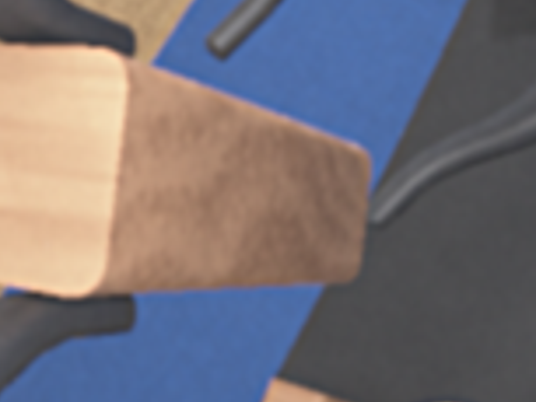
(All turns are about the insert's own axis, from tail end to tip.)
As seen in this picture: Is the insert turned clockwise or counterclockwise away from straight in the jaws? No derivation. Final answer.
clockwise
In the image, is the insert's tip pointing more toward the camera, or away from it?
away
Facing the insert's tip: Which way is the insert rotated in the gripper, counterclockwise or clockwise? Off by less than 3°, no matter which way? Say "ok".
counterclockwise
